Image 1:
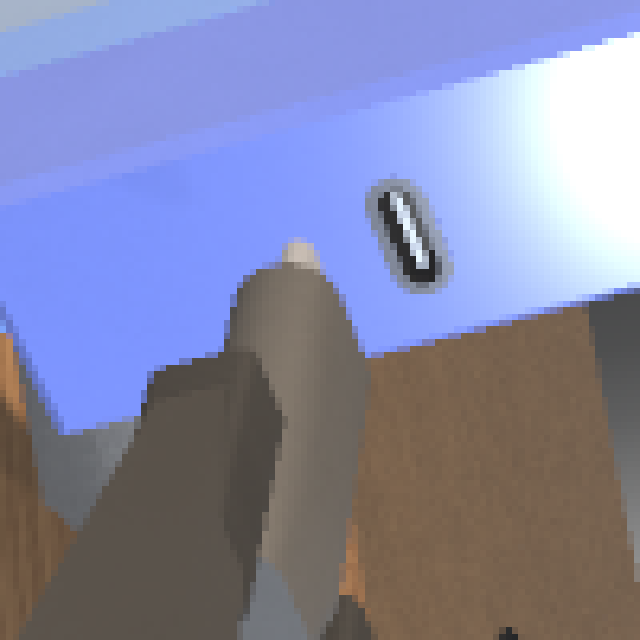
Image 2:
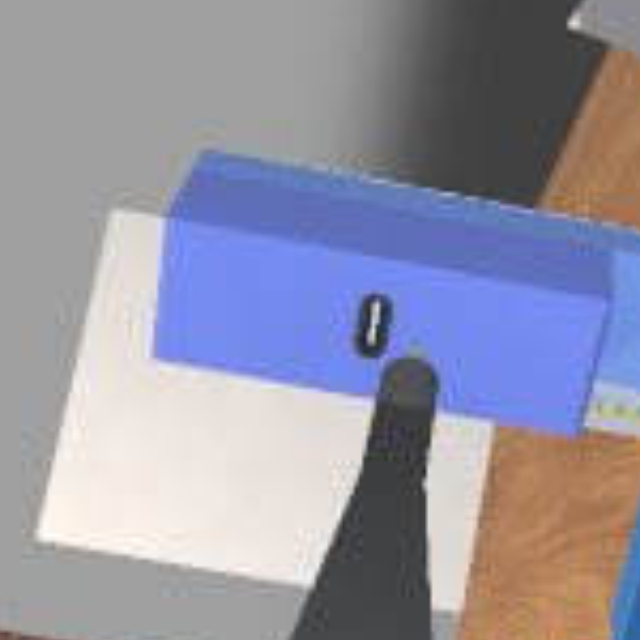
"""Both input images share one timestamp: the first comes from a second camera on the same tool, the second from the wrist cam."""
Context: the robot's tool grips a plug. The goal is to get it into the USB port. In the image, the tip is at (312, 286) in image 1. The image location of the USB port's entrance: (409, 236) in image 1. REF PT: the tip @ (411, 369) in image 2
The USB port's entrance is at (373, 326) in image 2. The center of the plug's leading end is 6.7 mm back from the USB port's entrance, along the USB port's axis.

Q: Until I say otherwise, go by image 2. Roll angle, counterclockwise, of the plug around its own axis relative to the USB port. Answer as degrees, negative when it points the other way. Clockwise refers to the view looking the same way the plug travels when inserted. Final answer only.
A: -1
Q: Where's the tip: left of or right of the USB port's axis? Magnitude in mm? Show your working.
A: Tip at (411, 369), USB port at (373, 326)
Gap along the axis ≈ 6.7 mm
Pushed straight in, it lands at (415, 346)
Its miss has a component of 45.5 px right
Scale that way ≈ 7.13 px/mm
Offset = 45.5 / 7.13 = 6.4 mm
Answer: 6.4 mm right
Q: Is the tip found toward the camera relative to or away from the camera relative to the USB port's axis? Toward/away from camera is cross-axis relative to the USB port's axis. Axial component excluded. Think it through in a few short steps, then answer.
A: Image 2: tip at (411, 369), USB port at (373, 326)
Image 1: tip at (312, 286), USB port at (409, 236)
Let g be the gap along the axis, d the offset away from image 2's camera, and s the offset to the right in image 2
s ≈ 6.4 mm
In image 2 it looks 4.5 mm out along the axis: 0.47 g + 0.88 d - 0.03 s = 4.5
In image 1 it looks 4.3 mm out along the axis: 0.54 g - 0.78 d + 0.32 s = 4.3
Solving: g = 6.7 mm, d = 1.8 mm
Answer: Away
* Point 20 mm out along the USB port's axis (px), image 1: (393, 394)
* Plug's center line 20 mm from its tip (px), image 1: (283, 443)
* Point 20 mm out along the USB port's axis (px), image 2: (356, 397)
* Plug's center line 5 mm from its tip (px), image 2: (408, 388)
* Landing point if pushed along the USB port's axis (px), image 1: (320, 237)
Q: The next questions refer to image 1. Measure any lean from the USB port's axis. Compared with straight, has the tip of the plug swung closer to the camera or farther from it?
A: farther
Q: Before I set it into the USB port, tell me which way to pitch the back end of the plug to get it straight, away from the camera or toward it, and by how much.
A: Away from the camera by 2°
